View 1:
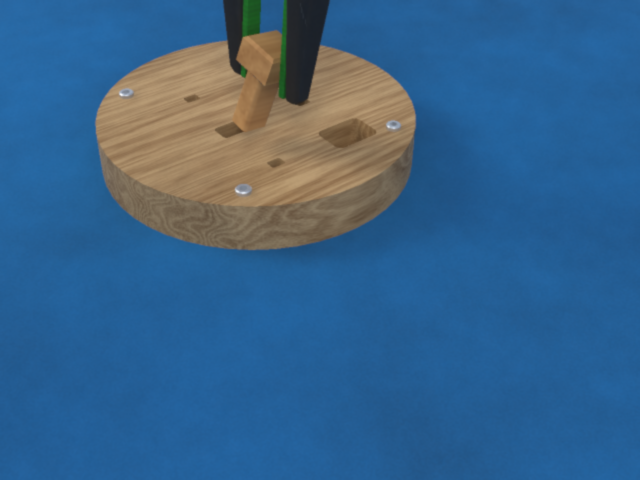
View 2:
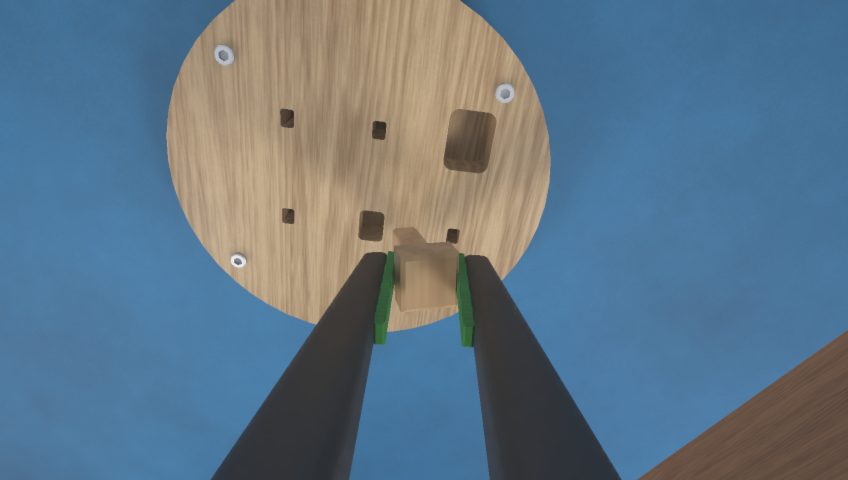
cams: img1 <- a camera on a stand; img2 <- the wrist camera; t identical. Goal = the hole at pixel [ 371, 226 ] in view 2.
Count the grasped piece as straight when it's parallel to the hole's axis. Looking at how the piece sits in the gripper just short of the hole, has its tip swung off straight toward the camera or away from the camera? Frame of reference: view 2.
Its tip has swung 12.9° away from the camera.
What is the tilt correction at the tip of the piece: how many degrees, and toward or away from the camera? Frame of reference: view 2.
12.9° toward the camera
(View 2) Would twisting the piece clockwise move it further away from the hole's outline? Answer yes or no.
No
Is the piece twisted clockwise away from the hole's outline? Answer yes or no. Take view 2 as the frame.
No
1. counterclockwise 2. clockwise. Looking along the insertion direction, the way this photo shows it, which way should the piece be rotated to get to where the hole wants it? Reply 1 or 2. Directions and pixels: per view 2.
2
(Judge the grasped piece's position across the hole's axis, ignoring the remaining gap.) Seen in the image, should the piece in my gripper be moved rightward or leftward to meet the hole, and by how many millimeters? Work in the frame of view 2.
Leftward, 11 mm
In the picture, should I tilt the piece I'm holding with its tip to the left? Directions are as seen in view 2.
No
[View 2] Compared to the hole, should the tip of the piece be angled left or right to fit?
Right.
